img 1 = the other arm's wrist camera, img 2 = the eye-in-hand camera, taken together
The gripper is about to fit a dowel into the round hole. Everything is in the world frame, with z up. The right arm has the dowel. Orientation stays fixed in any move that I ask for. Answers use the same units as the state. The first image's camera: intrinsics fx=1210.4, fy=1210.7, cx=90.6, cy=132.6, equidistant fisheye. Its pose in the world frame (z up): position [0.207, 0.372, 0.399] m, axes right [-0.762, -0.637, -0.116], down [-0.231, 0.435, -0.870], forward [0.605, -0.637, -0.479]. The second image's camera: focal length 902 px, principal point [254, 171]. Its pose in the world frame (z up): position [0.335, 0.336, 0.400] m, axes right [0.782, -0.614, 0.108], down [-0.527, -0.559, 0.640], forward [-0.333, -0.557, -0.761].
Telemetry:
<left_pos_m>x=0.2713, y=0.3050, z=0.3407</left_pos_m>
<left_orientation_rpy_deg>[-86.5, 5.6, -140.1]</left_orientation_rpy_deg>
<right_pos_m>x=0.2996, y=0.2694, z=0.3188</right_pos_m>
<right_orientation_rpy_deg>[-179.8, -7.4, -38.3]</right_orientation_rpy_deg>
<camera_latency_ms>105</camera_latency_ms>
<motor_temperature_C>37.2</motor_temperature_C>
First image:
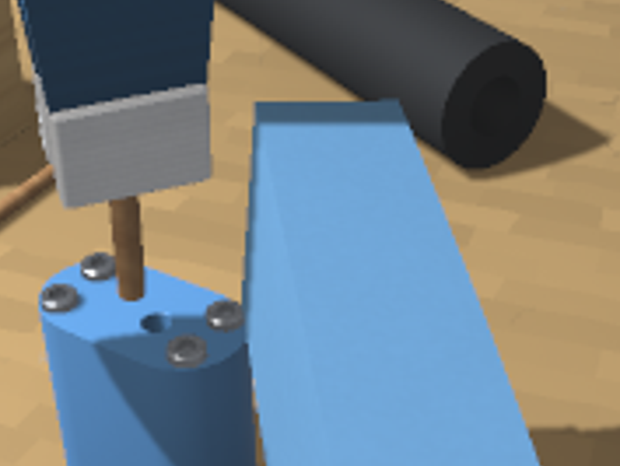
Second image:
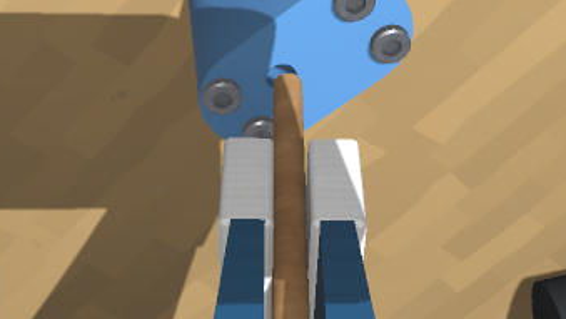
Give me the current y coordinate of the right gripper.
0.2694 m
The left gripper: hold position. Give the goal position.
x=0.2713, y=0.3050, z=0.3407
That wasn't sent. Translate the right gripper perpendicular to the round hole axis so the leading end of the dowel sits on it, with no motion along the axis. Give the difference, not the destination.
x=-0.0019, y=-0.0024, z=0.0000
